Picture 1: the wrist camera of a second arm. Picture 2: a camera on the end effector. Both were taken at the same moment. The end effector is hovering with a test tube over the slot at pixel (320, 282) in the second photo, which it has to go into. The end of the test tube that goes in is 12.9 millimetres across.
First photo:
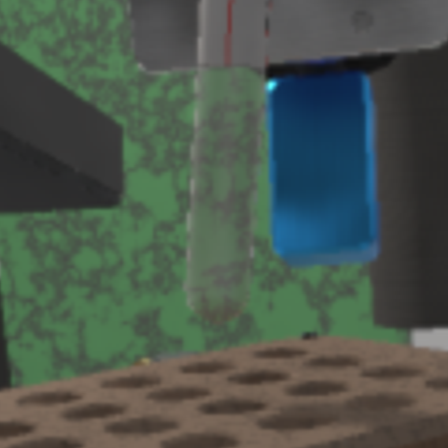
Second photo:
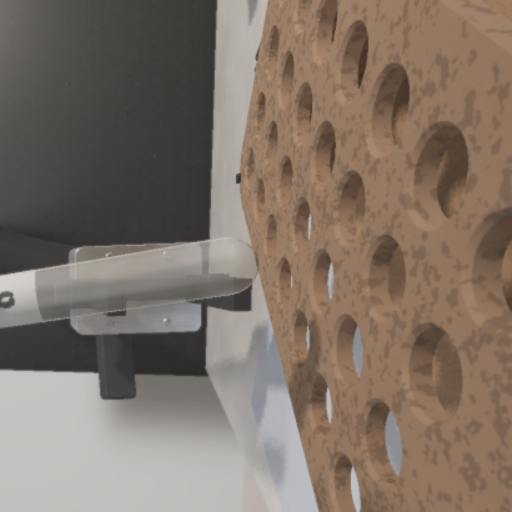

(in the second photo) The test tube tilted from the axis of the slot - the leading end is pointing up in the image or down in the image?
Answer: up
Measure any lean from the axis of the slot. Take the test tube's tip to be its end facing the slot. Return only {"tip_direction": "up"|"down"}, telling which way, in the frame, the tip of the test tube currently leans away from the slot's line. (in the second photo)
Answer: {"tip_direction": "up"}
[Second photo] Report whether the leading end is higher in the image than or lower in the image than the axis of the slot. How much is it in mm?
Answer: higher, 5 mm
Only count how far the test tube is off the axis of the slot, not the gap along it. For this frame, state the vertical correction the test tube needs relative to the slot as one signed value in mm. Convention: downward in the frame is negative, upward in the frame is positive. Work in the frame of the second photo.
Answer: -5 mm
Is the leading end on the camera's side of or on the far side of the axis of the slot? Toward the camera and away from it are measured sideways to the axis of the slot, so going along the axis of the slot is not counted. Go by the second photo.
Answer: camera's side
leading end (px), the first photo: [216, 321]
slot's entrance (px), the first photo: [235, 405]
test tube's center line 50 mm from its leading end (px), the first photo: [232, 57]
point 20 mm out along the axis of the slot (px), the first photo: [227, 302]
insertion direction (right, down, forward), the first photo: [0.08, 0.97, 0.24]
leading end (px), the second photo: [257, 261]
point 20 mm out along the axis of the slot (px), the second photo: [225, 283]
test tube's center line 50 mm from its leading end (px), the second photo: [35, 296]
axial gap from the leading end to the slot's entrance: 15 mm
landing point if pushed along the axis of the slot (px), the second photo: [337, 259]
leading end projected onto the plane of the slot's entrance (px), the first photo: [222, 396]
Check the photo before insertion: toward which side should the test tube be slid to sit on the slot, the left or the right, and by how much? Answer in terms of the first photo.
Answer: The right, 2 mm
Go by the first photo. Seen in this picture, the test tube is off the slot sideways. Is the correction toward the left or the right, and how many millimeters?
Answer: Toward the right, 2 mm
